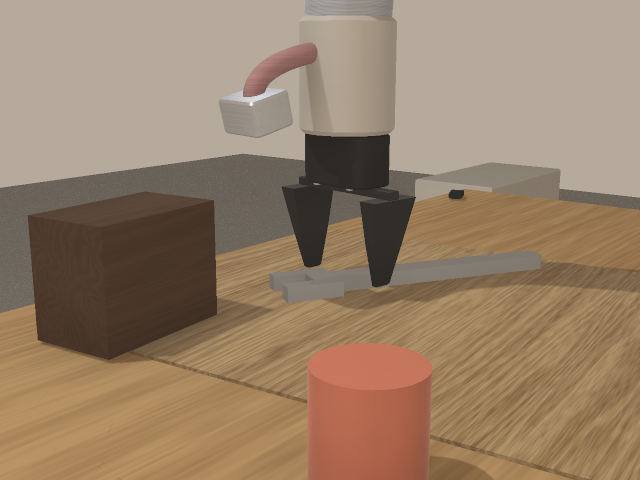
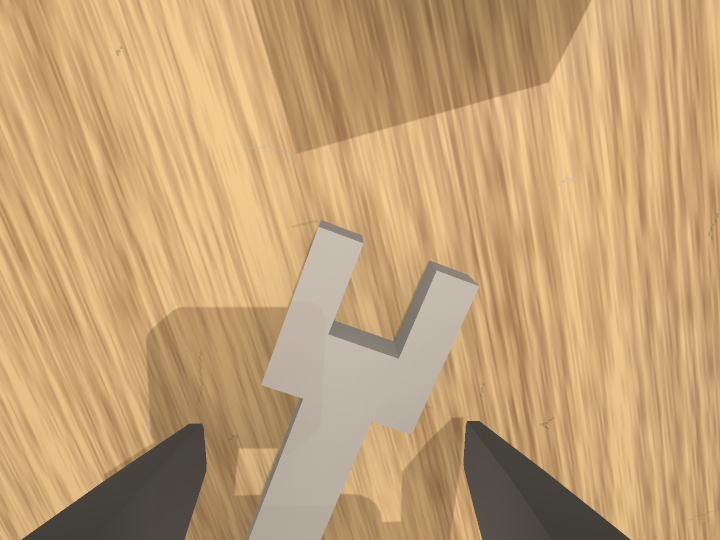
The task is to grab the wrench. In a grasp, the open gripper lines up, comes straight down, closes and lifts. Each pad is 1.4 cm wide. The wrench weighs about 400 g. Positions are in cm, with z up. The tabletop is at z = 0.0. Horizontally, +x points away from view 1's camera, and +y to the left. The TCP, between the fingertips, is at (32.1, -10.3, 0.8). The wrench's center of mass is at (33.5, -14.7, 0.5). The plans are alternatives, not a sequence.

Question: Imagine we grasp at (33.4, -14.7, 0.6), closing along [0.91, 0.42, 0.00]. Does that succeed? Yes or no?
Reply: Yes

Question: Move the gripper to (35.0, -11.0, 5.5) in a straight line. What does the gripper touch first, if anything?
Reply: Nothing

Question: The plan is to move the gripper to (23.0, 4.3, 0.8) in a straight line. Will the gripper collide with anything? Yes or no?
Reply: Yes

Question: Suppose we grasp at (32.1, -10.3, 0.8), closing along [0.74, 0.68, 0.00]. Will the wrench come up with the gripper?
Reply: No.

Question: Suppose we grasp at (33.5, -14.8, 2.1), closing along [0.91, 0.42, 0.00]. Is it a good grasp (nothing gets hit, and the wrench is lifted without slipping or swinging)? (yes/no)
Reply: no

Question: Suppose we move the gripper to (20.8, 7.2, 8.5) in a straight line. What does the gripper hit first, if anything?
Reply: The wooden block

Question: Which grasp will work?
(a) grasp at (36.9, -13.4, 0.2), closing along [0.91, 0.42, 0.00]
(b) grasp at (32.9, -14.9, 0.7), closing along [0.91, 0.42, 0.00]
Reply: (b)

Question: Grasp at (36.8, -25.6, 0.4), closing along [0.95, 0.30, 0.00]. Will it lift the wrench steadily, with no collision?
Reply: No
